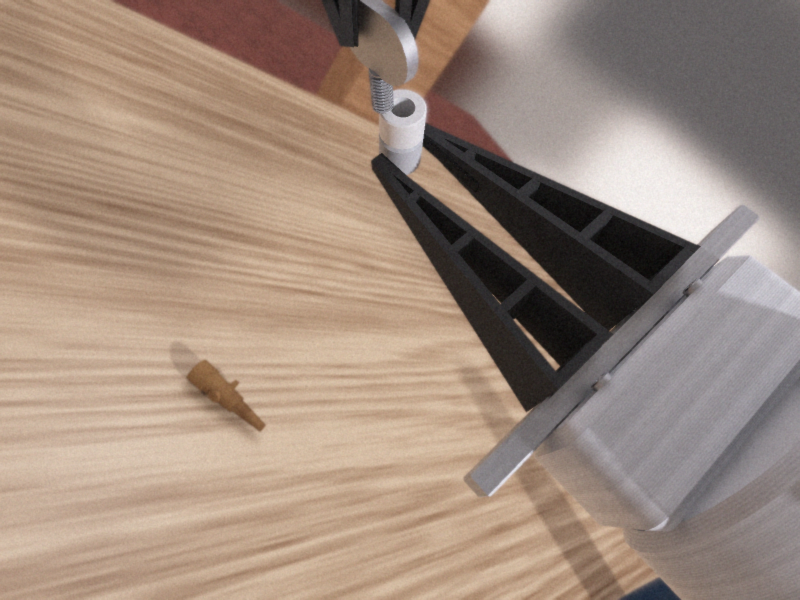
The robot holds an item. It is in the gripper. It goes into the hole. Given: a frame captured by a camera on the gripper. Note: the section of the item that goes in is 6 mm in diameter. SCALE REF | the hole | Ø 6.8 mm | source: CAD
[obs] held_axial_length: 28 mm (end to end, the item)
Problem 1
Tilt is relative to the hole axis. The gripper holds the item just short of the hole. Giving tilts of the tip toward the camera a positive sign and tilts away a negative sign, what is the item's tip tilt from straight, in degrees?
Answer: +5.0°
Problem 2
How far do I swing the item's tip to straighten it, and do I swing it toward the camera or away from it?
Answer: 5.0°, away from the camera
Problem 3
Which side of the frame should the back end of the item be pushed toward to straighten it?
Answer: Right
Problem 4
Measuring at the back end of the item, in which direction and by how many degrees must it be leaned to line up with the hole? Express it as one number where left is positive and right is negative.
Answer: -3.6°
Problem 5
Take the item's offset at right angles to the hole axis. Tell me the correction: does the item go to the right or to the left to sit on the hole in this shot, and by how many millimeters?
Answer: To the right, 5 millimeters
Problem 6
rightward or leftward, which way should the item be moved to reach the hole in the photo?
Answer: rightward
